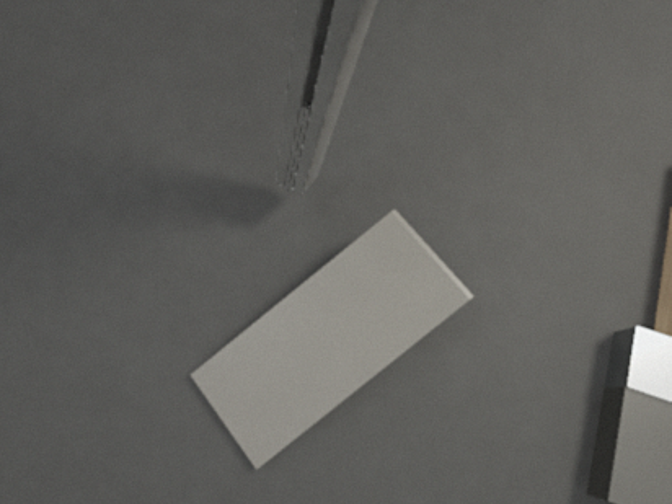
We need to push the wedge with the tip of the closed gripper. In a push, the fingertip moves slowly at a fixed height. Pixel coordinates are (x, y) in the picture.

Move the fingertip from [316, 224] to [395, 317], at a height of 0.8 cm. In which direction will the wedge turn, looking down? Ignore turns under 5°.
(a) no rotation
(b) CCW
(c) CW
c
